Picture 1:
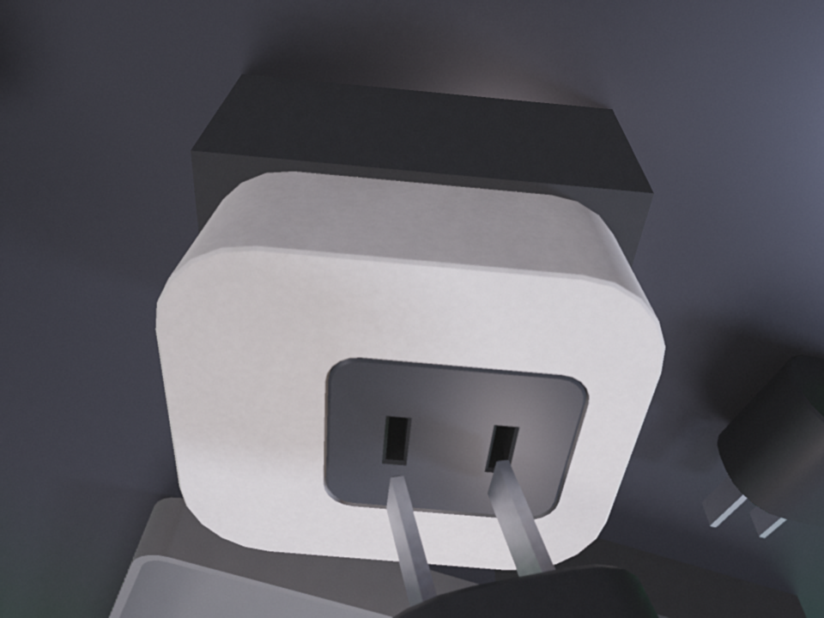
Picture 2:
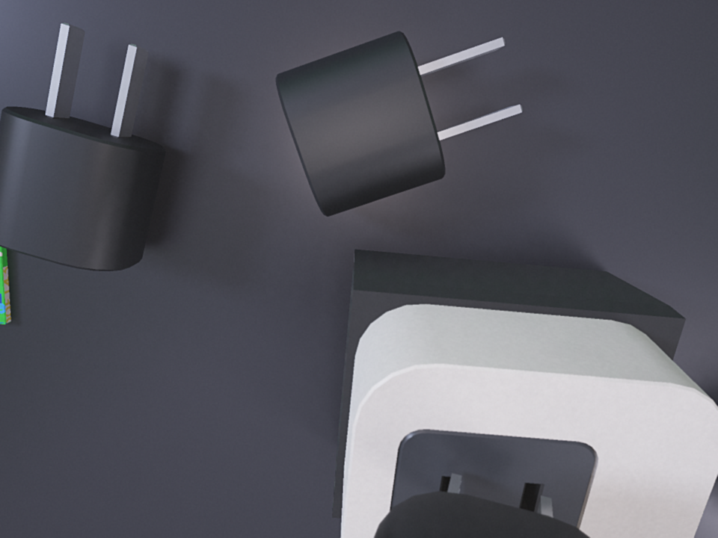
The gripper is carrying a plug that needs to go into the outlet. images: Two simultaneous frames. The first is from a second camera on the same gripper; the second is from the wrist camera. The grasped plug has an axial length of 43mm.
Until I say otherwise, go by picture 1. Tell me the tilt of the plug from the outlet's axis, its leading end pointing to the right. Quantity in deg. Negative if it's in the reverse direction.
-15.1

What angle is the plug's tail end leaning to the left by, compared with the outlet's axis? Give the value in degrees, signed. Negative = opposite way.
-15.1

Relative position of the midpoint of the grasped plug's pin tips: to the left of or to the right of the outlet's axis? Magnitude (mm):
0 mm

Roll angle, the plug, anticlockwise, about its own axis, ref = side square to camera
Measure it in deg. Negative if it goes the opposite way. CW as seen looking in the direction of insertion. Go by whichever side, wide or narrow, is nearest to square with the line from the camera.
-18.3

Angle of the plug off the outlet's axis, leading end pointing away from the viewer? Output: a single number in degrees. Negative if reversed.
-9.8

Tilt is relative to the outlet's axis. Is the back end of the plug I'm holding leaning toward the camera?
No.

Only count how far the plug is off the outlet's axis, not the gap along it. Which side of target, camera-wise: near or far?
Far.

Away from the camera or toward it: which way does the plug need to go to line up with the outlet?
toward
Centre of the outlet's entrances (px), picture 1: (449, 445)
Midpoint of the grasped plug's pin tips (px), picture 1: (446, 482)
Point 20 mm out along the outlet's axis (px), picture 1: (453, 596)
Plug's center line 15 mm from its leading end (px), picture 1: (487, 605)
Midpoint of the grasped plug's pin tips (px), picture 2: (497, 502)
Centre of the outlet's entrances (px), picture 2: (489, 500)
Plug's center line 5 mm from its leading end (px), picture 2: (495, 523)
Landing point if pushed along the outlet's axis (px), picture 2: (492, 486)
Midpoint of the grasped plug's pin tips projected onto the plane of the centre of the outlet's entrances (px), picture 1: (446, 461)
